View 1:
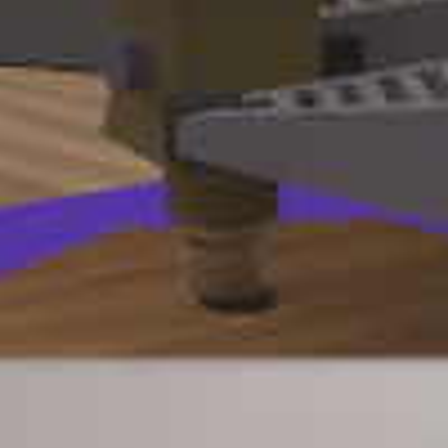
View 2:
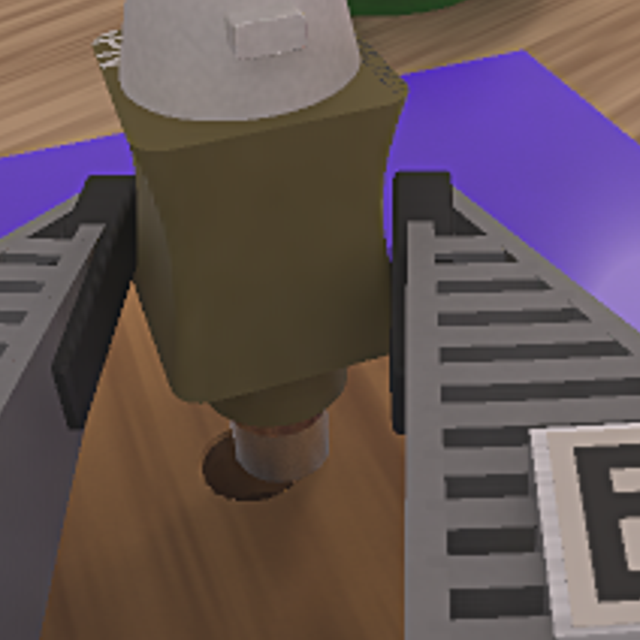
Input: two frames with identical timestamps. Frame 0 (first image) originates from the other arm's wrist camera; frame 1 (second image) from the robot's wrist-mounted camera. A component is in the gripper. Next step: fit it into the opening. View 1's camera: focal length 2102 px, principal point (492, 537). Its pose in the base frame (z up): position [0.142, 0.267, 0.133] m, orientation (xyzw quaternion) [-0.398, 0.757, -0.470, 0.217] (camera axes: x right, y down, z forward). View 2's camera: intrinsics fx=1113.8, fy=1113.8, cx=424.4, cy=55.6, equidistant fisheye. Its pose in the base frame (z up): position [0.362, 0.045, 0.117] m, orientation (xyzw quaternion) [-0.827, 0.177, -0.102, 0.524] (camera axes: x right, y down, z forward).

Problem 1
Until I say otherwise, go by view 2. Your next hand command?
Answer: Shift the component 3.7 mm to the left and 1.0 mm nearer to the camera. Then slide it straight in.
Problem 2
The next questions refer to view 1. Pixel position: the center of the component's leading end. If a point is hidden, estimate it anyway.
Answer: (224, 288)
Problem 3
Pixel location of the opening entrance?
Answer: (239, 298)
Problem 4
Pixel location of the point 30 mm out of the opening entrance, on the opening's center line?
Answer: (237, 82)
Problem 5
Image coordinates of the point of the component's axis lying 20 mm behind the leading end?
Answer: (220, 147)
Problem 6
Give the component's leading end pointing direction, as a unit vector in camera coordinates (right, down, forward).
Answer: [-0.03, 0.89, 0.46]
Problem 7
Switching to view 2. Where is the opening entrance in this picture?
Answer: (251, 462)
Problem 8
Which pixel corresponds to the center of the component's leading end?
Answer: (283, 450)
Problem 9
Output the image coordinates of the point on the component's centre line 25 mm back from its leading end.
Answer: (260, 270)
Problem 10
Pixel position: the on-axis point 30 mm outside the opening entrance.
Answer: (217, 242)
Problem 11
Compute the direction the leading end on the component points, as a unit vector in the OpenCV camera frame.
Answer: [0.01, 0.91, 0.42]
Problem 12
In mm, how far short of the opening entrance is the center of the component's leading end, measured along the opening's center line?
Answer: 0.2 mm
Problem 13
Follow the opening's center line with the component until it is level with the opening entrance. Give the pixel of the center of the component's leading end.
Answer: (283, 451)
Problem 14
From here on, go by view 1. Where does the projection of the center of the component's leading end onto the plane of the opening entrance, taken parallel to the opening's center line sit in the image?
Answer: (224, 289)
